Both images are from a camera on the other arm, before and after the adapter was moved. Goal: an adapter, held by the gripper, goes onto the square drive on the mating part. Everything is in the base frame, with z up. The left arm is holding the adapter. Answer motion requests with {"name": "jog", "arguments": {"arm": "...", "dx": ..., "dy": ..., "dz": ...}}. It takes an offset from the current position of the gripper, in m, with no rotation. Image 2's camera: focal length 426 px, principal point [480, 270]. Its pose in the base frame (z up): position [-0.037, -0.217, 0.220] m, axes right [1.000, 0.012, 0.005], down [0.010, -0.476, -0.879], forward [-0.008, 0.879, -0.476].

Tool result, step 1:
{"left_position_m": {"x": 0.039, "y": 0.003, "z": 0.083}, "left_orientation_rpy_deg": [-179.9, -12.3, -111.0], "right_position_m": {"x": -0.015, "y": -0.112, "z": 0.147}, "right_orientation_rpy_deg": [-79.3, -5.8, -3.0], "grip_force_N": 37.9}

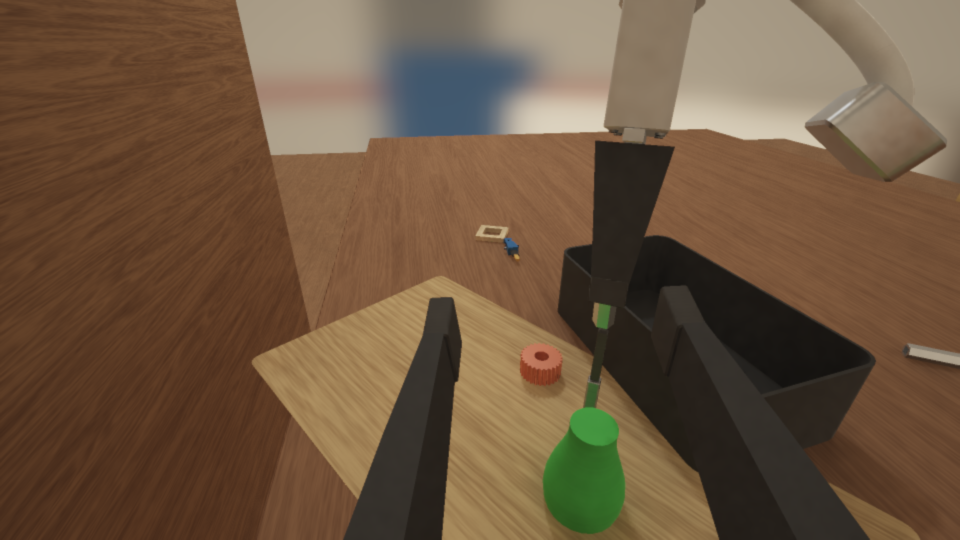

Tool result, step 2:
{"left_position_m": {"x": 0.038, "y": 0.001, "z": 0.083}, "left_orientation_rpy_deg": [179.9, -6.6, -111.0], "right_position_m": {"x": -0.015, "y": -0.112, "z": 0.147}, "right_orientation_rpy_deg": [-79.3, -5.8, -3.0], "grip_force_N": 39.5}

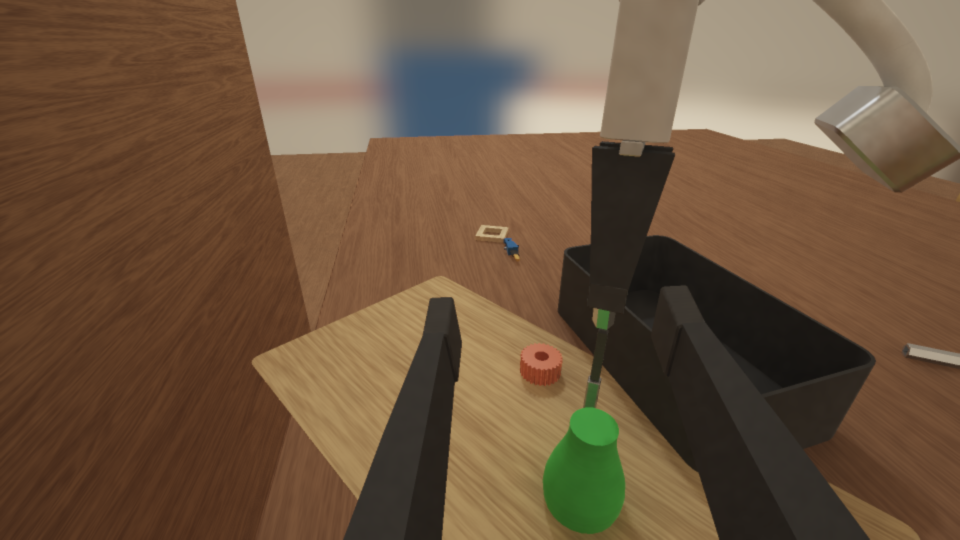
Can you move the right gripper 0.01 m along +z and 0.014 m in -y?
{"name": "jog", "arguments": {"arm": "right", "dx": 0.000, "dy": -0.014, "dz": 0.010}}
